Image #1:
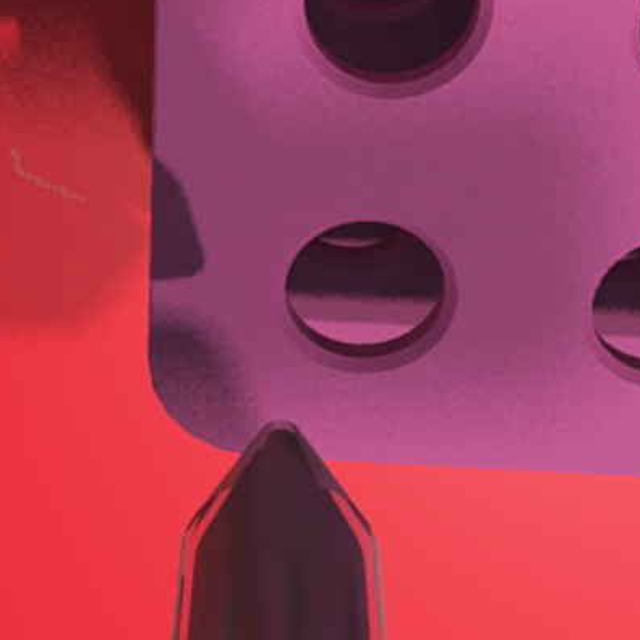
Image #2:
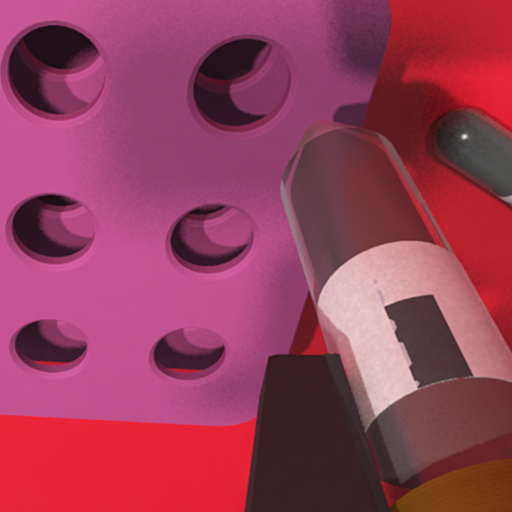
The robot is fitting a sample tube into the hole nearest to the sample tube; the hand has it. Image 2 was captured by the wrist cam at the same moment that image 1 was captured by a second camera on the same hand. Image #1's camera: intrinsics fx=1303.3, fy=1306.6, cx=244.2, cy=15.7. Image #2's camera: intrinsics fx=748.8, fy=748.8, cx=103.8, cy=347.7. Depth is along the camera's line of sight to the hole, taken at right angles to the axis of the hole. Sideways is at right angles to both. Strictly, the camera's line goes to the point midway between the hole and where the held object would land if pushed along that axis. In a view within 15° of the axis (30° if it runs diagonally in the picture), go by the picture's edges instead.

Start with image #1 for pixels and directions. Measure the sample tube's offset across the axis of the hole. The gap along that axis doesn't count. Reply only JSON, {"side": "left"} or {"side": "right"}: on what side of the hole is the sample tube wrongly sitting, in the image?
{"side": "left"}

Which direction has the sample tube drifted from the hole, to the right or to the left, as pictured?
It has drifted to the left.

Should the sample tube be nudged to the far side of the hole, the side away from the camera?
No

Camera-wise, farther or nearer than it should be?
Farther

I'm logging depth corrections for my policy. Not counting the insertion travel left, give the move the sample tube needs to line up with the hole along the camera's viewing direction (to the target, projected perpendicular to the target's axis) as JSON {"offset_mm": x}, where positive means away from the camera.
{"offset_mm": -1.7}
